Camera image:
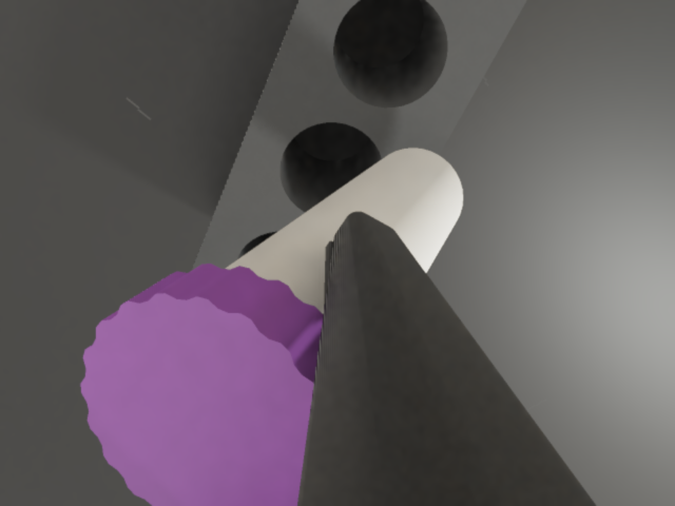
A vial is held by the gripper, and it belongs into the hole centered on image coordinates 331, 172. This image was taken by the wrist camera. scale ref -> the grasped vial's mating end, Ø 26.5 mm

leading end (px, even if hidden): x=414, y=195
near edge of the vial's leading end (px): x=412, y=152
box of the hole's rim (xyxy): [279, 122, 383, 219]
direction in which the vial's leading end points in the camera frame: [0.33, -0.32, 0.89]
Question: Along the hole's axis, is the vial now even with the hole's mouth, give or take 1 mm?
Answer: no
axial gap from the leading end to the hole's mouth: 11.6 mm
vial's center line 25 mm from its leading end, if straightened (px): x=426, y=238
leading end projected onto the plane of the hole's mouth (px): x=410, y=179
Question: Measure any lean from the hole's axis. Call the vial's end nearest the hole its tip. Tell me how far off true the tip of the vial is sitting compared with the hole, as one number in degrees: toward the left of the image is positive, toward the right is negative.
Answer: -18°
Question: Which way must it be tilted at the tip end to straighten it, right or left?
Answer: left
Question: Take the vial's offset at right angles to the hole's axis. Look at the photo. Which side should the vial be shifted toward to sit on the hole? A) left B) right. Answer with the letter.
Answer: A
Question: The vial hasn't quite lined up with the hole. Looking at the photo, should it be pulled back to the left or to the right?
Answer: It should be pulled back to the left.
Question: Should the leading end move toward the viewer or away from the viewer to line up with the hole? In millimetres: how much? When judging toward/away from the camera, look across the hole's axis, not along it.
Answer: 5.6 mm toward
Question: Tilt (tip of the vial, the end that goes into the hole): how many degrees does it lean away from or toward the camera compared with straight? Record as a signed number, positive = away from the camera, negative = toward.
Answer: 12°
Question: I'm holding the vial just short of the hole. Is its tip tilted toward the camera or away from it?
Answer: Away from the camera.
